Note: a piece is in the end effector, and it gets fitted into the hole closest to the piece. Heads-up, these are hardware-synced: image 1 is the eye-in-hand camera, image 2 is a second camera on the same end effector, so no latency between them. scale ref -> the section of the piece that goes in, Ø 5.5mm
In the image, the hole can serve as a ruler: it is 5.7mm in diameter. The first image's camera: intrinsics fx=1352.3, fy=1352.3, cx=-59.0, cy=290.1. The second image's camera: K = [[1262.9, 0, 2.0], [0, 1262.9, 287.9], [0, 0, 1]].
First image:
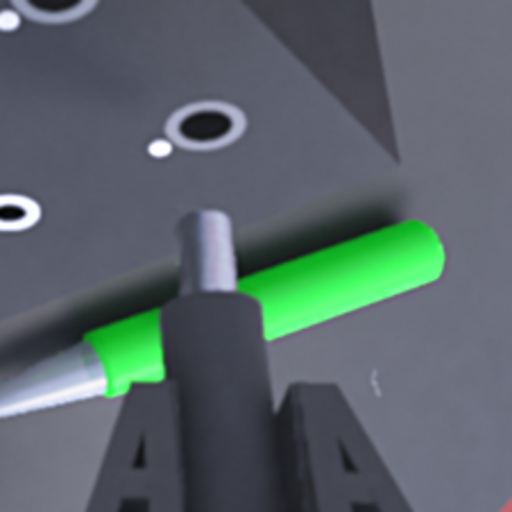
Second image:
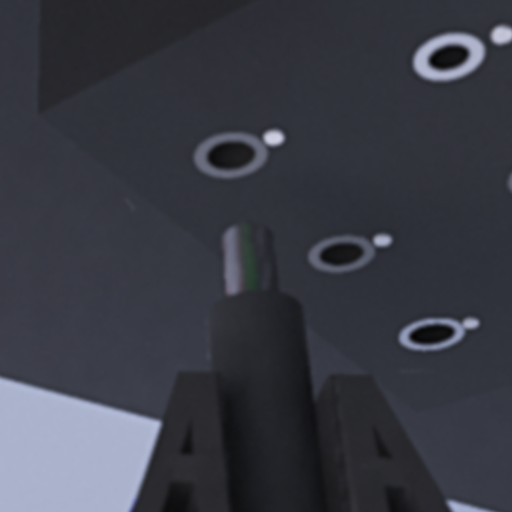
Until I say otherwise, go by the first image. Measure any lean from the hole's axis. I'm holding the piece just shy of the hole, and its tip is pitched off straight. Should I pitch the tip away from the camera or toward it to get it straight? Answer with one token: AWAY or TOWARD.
AWAY
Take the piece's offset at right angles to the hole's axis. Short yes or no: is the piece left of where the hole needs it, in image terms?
Yes
